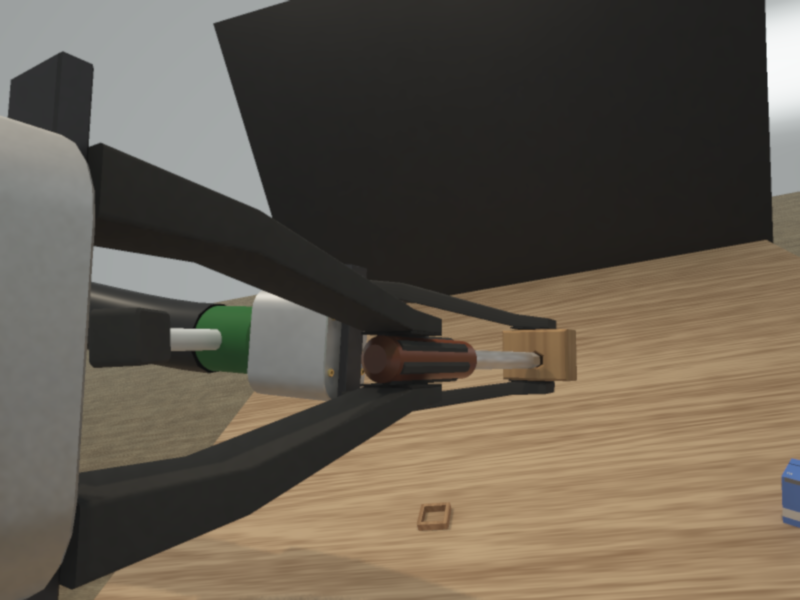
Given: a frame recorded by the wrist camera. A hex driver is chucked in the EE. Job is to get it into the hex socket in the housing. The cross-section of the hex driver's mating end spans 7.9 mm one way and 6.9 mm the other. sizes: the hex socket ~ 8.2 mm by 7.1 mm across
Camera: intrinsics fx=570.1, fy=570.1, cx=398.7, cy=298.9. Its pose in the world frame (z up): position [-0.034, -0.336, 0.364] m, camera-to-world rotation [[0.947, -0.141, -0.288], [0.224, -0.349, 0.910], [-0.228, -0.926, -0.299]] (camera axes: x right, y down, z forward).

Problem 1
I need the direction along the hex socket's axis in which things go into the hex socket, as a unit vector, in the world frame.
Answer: [0.27, 0.85, -0.46]
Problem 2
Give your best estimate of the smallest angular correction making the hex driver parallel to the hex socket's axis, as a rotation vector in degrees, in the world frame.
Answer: [0, 0, 0]
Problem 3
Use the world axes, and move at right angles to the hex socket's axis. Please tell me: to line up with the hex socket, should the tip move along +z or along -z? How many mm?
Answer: 0 mm
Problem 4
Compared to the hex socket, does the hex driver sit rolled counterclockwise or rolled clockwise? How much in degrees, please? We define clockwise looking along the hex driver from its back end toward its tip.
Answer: 0.0 degrees
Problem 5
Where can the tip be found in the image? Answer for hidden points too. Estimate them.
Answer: [533, 360]
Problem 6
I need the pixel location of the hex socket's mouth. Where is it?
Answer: [535, 360]
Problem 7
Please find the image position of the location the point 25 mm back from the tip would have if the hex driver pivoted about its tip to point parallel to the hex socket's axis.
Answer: [515, 360]
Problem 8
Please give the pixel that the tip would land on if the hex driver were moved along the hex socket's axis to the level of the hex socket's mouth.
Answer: [535, 360]
